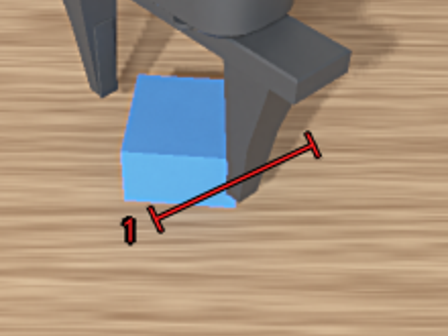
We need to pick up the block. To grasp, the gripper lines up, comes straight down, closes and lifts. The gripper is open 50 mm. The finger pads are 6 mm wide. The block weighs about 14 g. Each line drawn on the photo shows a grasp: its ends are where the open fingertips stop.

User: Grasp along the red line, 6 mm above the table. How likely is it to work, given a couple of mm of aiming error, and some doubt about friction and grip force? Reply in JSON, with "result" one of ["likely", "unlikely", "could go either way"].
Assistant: {"result": "unlikely"}
